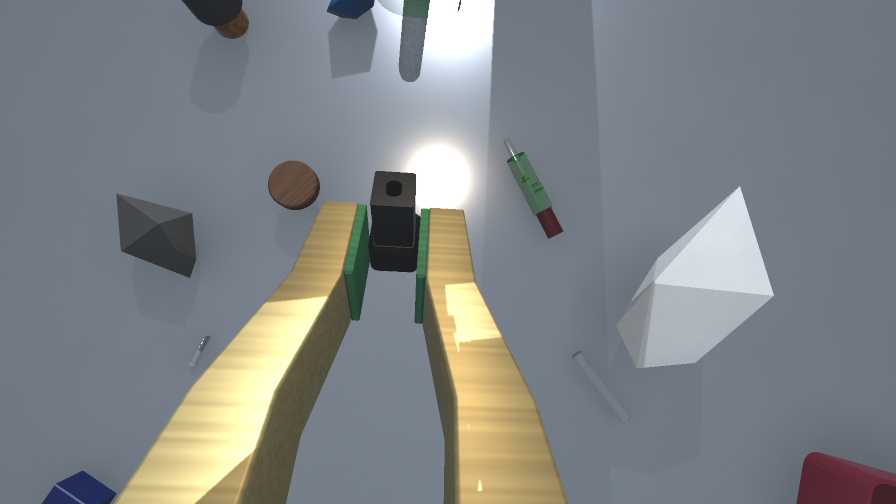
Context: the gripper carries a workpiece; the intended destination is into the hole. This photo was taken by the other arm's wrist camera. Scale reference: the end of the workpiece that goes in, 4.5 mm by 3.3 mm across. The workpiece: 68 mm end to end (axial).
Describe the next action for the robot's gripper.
Swing the workpiece's back end 5° left and 7° farther from the camera, pivoting on its leading end. Twist it 9° clockwise, as seen from its back end. Shift the workpiece 3.1 mm left and 2.5 mm farther from the camera. Then guide it straight in.
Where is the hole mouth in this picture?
[393, 188]
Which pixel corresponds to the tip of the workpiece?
[408, 74]
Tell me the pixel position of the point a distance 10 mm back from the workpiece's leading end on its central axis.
[415, 14]
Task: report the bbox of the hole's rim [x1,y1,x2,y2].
[385, 180, 402, 196]
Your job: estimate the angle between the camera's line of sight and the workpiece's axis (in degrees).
52
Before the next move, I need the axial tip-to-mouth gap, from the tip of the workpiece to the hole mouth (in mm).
28.4
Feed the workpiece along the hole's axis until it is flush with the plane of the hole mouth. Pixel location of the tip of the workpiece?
[408, 196]
